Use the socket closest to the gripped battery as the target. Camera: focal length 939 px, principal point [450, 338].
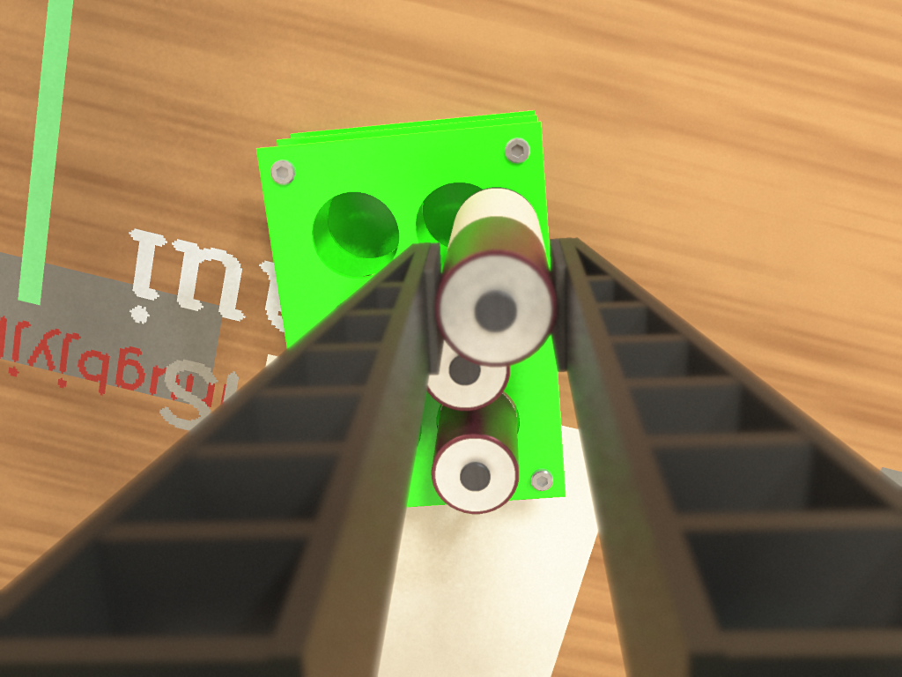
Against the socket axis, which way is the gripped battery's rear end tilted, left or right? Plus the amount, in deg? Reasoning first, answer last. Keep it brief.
Leading end at [496, 229]
50 mm back along its center line: [495, 285]
If it were straight, that would be at [495, 285]
The difference has a component of 0.0 px left
At about 6.08 px/mm, that's 0.0 / 6.08 = 0.0 mm
Its rear end leans asin(0.0 / 50) = 0° that way
Answer: 0 degrees
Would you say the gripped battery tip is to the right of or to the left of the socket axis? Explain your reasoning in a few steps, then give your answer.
Leading end at [496, 229], socket at [459, 226]
Gap along the axis ≈ 5.6 mm
Pushed straight in, it lands at [496, 224]
Its miss has a component of 36.7 px right
Scale that way ≈ 4.52 px/mm
Offset = 36.7 / 4.52 = 8.1 mm
Answer: Right
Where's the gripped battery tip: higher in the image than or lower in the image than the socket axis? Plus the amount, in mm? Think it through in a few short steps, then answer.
Leading end at [496, 229], socket at [459, 226]
Gap along the axis ≈ 5.6 mm
Pushed straight in, it lands at [496, 224]
Its miss has a component of 2.7 px toward the top of the picture
Scale that way ≈ 4.48 px/mm
Offset = 2.7 / 4.48 = 0.6 mm
Answer: Higher, 0.6 mm
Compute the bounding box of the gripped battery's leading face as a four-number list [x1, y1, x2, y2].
[453, 186, 538, 270]
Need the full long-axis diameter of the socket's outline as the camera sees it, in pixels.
89 px
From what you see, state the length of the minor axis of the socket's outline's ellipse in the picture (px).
87 px
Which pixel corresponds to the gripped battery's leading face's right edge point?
[538, 229]
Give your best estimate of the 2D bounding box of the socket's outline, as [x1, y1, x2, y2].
[415, 182, 503, 269]
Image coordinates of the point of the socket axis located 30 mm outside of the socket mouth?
[453, 255]
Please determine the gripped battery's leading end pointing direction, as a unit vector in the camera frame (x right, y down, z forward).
[0.05, -0.30, 0.95]
